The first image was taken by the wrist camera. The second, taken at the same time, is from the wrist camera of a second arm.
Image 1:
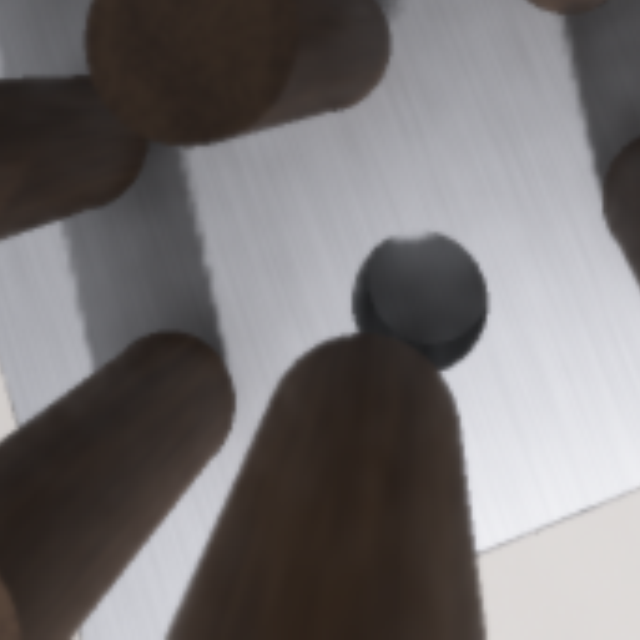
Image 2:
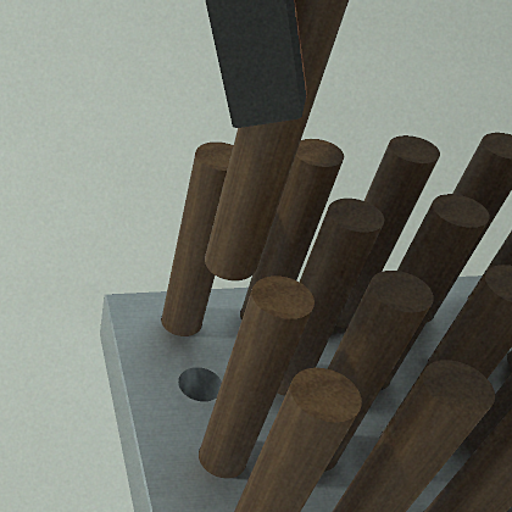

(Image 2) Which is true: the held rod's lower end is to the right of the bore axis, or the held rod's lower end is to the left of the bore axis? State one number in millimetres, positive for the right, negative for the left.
-1.1
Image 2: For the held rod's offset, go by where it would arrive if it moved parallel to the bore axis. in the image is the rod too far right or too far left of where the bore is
too far left
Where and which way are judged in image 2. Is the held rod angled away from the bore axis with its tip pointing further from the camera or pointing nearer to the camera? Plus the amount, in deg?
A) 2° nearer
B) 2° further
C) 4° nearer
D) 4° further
D
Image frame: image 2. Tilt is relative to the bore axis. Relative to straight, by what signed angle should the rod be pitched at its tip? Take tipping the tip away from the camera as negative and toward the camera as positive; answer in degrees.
+4°
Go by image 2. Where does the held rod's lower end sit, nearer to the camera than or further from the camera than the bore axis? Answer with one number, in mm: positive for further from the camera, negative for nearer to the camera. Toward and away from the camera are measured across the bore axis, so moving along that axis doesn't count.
0.4
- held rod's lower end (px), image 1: (361, 439)
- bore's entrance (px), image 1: (419, 301)
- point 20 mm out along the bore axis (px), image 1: (400, 347)
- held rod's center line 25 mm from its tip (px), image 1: (339, 593)
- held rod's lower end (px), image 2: (230, 261)
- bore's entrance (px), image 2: (200, 384)
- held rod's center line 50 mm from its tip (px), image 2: (296, 42)
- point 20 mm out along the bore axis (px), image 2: (215, 331)
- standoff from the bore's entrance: 41.4 mm
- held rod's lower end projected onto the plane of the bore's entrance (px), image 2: (196, 381)
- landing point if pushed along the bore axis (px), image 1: (414, 315)
